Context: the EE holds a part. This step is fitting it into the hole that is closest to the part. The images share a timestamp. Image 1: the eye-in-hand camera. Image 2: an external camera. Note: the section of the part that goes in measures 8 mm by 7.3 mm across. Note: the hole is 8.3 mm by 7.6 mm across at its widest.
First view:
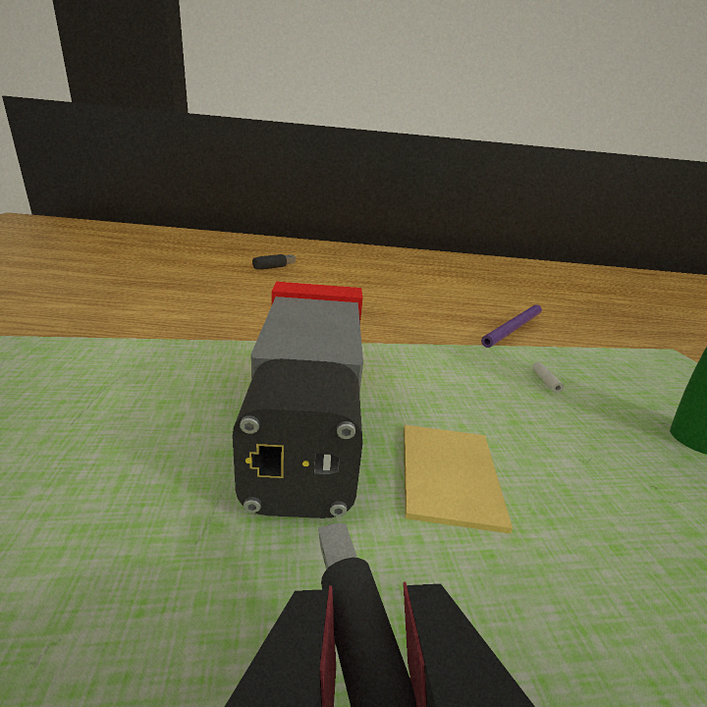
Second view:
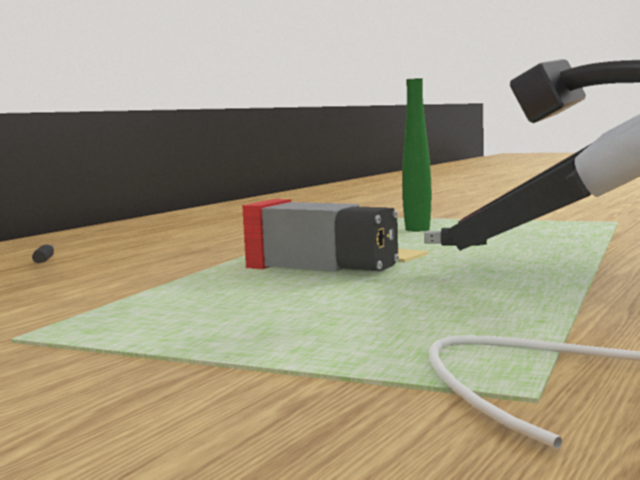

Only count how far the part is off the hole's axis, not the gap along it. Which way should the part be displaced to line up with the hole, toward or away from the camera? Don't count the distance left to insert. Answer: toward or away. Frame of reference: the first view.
toward
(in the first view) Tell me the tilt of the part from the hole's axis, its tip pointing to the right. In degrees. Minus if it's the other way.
-16
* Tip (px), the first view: (332, 533)
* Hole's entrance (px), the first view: (326, 464)
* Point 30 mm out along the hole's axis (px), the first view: (322, 548)
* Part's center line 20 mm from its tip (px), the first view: (355, 607)
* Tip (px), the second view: (424, 236)
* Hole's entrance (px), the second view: (391, 234)
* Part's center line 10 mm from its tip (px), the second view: (438, 236)
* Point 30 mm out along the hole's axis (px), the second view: (430, 236)
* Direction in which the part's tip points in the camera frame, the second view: [-0.96, 0.00, 0.27]
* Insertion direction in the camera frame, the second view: [-0.86, -0.05, 0.51]
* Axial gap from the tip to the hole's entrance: 24.6 mm
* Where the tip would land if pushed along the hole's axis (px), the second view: (393, 235)
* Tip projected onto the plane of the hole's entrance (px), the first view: (334, 467)
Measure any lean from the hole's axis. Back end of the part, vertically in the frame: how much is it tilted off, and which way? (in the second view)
3°, up
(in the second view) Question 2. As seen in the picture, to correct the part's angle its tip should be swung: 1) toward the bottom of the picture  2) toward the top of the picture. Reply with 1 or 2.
2
